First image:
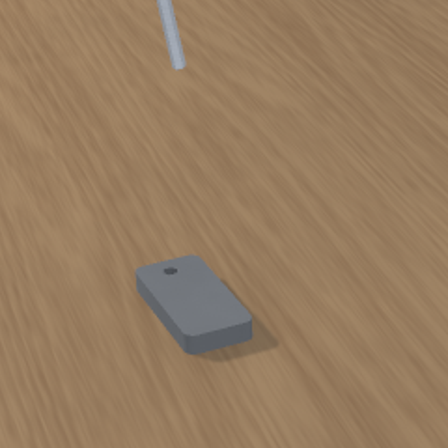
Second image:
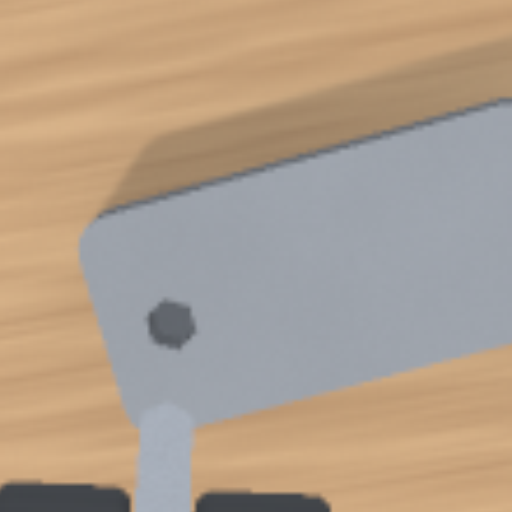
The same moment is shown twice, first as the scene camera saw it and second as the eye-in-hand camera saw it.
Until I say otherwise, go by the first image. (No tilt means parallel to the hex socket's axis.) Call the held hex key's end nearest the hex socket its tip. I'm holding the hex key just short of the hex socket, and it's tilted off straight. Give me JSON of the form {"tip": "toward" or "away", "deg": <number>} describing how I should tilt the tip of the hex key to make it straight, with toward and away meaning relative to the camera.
{"tip": "toward", "deg": 6}
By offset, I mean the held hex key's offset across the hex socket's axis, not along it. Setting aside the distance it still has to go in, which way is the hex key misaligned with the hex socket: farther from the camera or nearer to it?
Nearer
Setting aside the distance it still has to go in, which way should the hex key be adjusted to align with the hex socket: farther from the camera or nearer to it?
Farther
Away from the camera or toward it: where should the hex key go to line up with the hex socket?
Away from it
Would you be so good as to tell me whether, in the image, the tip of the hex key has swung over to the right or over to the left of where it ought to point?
It has swung 9° over to the right.
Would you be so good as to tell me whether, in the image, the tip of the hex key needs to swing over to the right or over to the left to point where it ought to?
It needs to swing 9° over to the left.
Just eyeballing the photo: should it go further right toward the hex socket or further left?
It should go further left.
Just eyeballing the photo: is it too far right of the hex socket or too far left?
It's too far right.
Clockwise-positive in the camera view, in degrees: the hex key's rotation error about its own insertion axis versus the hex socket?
19°
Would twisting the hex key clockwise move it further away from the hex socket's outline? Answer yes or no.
Yes
